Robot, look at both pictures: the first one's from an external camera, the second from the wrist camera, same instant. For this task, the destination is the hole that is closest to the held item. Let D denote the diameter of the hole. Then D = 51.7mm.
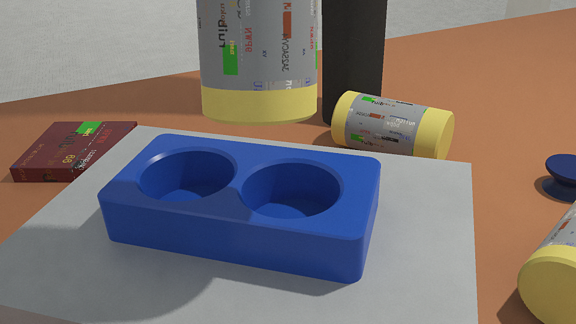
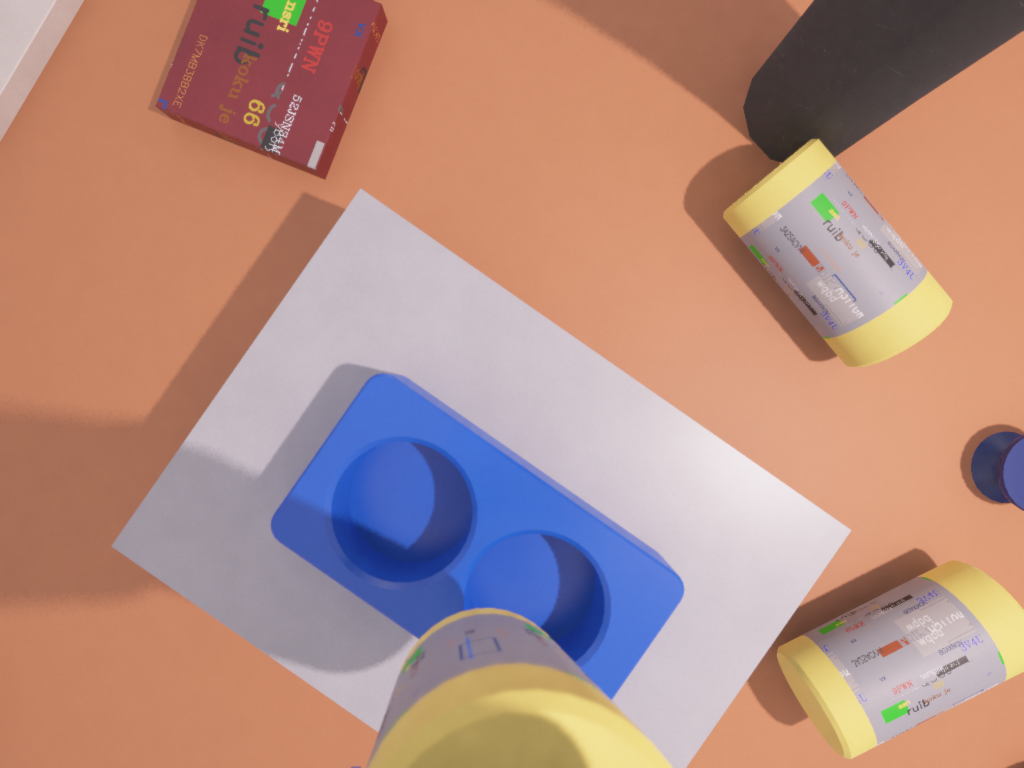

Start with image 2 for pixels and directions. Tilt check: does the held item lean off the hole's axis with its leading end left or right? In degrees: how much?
6° left

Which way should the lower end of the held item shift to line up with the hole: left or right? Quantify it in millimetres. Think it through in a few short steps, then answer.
Leading end at (483, 702), hole at (534, 606)
Gap along the axis ≈ 48.1 mm
Pushed straight in, it lands at (490, 631)
Its miss has a component of 44.4 px left
Scale that way ≈ 2.76 px/mm
Offset = 44.4 / 2.76 = 16.1 mm
Final answer: 16.1 mm right

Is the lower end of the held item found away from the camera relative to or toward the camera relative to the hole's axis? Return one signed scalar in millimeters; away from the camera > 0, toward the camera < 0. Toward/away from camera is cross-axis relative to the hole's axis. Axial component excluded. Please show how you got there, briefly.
Image 2: leading end at (483, 702), hole at (534, 606)
Image 1: leading end at (260, 114), hole at (290, 185)
Let g be the gap along the axis, d the offset away from image 2's camera, and s the offset to the right in image 2
s ≈ -16.1 mm
In image 2 it looks 23.8 mm out along the axis: 0.35 g + 0.93 d + 0.09 s = 23.8
In image 1 it looks 32.0 mm out along the axis: 0.83 g - 0.54 d + 0.17 s = 32.0
Solving: g = 47.8 mm, d = 9.2 mm
Final answer: 9.2

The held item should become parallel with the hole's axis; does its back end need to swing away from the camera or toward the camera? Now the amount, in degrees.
14° away
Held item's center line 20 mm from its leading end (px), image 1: (258, 69)
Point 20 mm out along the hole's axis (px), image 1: (289, 152)
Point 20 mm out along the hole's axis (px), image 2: (536, 629)
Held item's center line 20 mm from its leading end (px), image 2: (488, 724)
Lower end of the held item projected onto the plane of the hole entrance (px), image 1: (265, 201)
